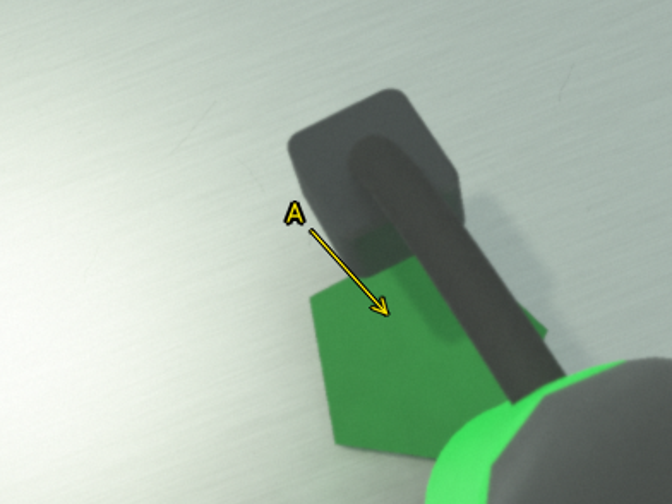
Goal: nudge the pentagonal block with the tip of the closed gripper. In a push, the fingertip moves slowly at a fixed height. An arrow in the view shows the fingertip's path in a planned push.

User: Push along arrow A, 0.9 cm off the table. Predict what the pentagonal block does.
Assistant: It slides along with almost no turn.
